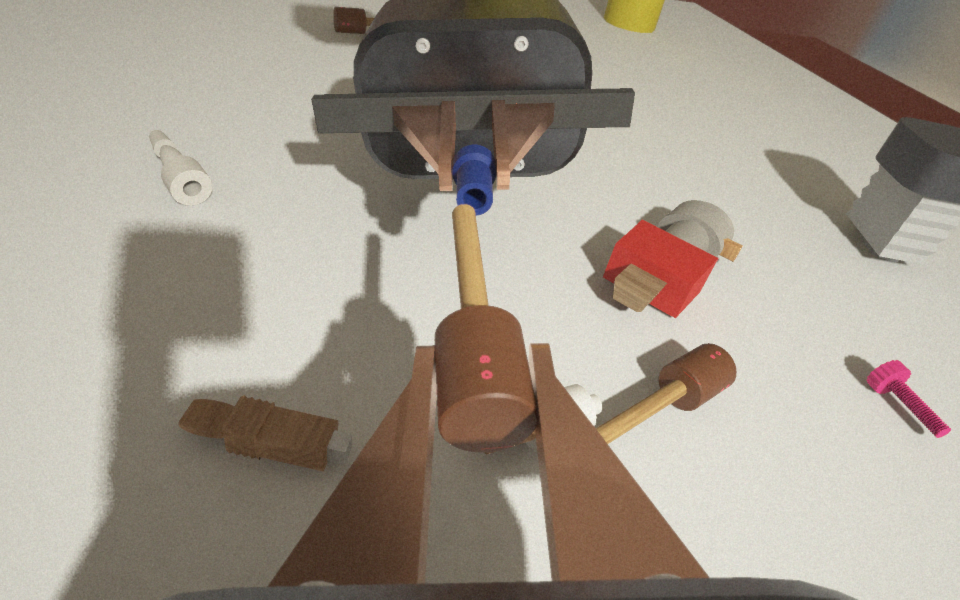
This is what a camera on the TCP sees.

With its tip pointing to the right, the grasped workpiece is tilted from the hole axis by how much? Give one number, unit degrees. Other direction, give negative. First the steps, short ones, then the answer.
Tip at (463, 212)
50 mm back along its center line: (481, 361)
If it were straight, that would be at (460, 343)
The difference has a component of 20.5 px to the right
At about 5.19 px/mm, that's 20.5 / 5.19 = 3.9 mm
Its back end leans asin(3.9 / 50) = 4° that way, so its tip points to the left
Answer: -4
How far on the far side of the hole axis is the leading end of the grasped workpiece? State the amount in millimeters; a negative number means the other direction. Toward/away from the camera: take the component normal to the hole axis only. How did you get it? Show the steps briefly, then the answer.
Tip at (463, 212), hole at (474, 199)
Gap along the axis ≈ 13.7 mm
Pushed straight in, it lands at (463, 188)
Its miss has a component of 11.5 px nearer to the camera
Scale that way ≈ 3.24 px/mm
Offset = 11.5 / 3.24 = 3.5 mm
Answer: -3.5
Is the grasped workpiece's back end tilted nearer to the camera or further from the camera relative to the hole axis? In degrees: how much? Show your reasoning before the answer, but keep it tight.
If it were straight, the grasped workpiece would be seen about 29° from end-on
It's seen about 35° from end-on
Its back end leans 35 - 29 = 6° further from the camera, so its tip points nearer to the camera
Answer: 6 degrees further
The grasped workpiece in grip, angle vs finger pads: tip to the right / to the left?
Left
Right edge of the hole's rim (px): (486, 199)
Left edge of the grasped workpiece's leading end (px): (454, 213)
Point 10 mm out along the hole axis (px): (474, 217)
